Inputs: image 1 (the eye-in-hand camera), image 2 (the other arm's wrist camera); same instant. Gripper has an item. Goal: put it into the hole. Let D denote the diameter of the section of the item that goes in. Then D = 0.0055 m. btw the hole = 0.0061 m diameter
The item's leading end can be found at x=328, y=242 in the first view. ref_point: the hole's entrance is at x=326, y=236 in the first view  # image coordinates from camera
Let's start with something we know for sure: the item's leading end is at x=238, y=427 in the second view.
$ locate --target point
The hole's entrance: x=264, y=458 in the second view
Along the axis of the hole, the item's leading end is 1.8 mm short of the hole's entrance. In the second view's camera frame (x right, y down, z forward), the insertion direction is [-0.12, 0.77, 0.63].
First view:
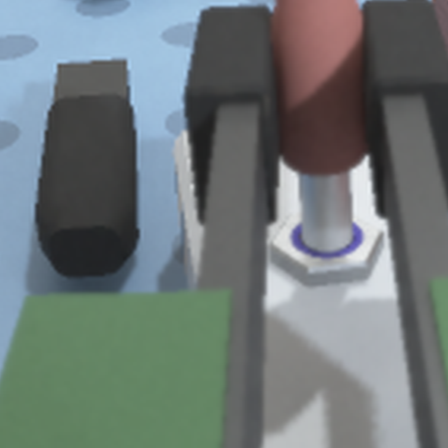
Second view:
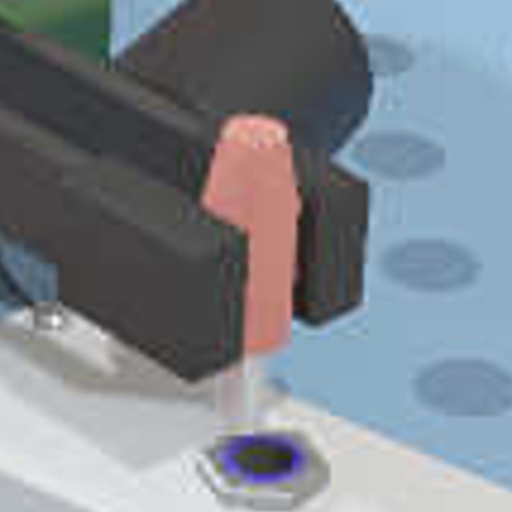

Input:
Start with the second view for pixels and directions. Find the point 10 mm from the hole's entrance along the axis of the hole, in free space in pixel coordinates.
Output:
x=267, y=374
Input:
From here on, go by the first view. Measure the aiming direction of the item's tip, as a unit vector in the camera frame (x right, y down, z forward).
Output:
[0.02, 0.90, 0.43]
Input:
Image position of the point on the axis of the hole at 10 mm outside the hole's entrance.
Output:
x=326, y=159
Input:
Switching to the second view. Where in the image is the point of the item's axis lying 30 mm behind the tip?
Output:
x=253, y=155
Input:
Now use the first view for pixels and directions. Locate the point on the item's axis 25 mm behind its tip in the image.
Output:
x=317, y=27
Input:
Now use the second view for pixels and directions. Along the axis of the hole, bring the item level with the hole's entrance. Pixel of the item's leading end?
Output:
x=237, y=442
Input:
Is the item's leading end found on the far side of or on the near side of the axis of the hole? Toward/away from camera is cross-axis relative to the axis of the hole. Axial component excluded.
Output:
Far side
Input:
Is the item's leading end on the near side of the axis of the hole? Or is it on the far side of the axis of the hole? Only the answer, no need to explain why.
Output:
Far side
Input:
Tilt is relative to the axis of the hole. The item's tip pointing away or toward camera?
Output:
toward
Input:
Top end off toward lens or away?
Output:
away
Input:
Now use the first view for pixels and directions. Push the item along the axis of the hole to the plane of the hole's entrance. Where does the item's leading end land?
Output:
x=328, y=256
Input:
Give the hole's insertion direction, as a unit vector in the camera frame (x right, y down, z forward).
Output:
[-0.02, 0.90, 0.43]
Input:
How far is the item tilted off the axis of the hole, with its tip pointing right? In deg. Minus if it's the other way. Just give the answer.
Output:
+2.1
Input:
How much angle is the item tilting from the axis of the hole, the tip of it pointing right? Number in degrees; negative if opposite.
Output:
+2.1
